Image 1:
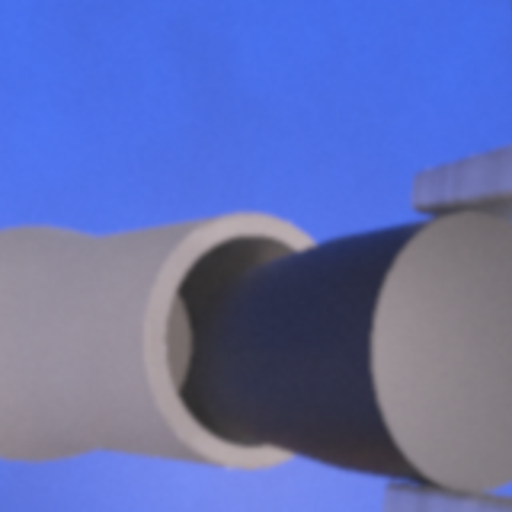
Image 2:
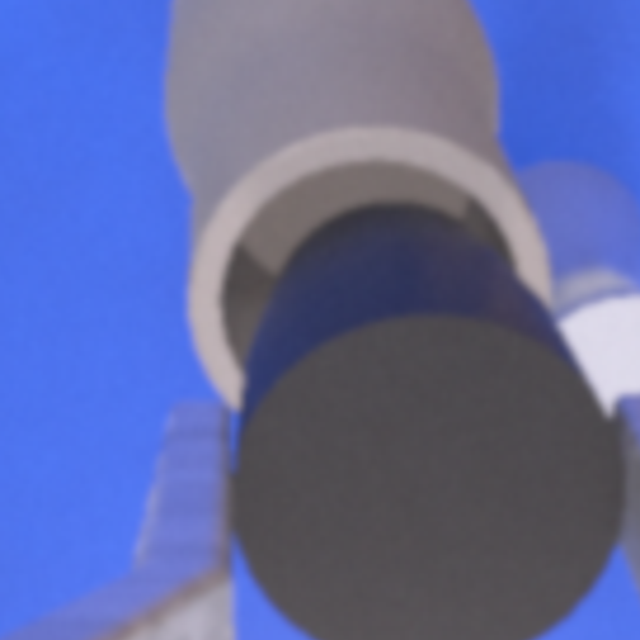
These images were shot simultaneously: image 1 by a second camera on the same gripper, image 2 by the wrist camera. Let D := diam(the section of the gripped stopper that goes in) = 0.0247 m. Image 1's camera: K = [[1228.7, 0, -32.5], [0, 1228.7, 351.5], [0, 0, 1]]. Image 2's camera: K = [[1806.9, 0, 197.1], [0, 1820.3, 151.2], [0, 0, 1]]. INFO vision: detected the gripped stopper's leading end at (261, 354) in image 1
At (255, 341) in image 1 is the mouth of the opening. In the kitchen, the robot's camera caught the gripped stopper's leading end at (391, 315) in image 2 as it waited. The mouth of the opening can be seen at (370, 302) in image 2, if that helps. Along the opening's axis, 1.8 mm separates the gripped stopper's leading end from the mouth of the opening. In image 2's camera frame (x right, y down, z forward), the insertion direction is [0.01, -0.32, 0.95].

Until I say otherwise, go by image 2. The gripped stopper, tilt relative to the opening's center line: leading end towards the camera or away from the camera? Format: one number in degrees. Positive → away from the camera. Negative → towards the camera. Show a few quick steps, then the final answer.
Leading end at (391, 315)
30 mm back along its center line: (426, 492)
If it were straight, that would be at (431, 501)
The difference has a component of 9.5 px towards the camera
At about 13.37 px/mm, that's 9.5 / 13.37 = 0.7 mm
Its tail end leans asin(0.7 / 30) = 1° that way, so its leading end points away from the camera
Answer: 1
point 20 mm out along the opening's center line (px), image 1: (378, 339)
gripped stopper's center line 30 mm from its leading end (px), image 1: (469, 352)
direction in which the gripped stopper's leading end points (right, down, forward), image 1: [-0.44, 0.01, 0.90]
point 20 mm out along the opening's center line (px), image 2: (391, 414)
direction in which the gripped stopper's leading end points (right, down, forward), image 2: [0.02, -0.30, 0.95]
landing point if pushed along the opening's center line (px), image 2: (389, 306)
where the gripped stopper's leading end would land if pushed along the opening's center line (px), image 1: (251, 354)
